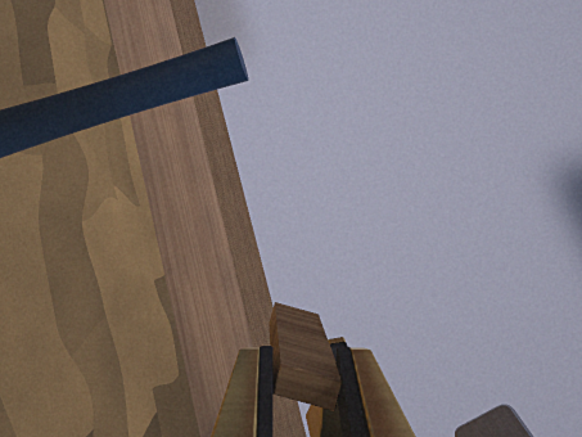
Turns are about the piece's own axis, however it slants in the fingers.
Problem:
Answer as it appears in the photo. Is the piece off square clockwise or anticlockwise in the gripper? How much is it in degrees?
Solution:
clockwise, 15.5°
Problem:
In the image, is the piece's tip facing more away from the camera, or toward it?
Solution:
away
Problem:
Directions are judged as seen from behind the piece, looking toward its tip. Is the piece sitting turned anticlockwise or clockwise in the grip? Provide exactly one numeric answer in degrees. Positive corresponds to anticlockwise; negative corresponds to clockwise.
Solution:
-15.5
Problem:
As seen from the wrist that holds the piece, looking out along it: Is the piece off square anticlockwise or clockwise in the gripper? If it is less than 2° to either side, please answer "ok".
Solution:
clockwise
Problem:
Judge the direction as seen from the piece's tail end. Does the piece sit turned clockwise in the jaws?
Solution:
yes
